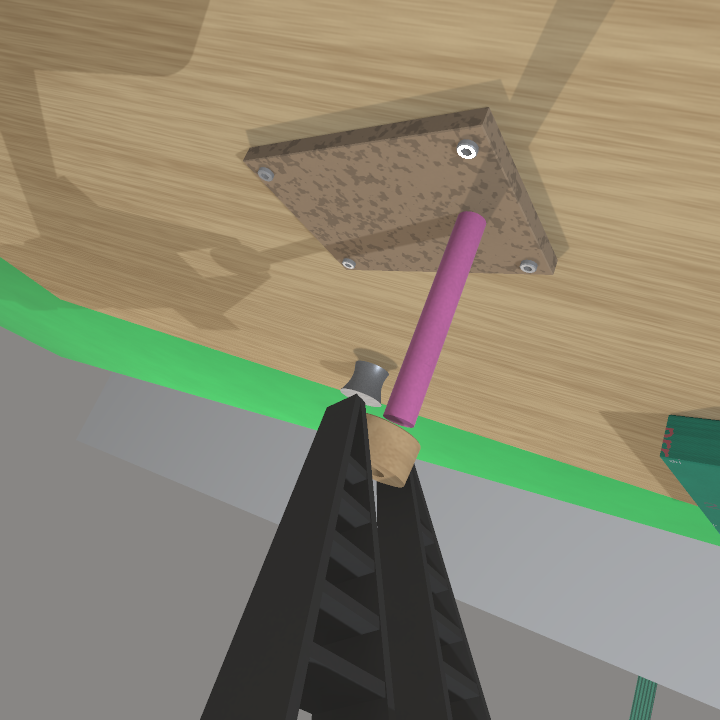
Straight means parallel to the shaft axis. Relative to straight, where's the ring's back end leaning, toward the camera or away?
It's leaning toward the camera.

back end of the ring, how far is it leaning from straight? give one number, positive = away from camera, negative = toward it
-5°

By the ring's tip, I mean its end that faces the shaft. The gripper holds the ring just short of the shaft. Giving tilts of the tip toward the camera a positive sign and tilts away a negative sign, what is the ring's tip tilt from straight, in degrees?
-5°

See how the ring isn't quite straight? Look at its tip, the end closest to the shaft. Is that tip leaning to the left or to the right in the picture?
Right

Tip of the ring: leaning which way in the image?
Right

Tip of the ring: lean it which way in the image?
Left

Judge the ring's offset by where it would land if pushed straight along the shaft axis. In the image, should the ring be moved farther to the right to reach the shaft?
Yes

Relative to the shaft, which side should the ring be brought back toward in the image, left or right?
Right

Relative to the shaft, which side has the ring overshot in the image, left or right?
Left
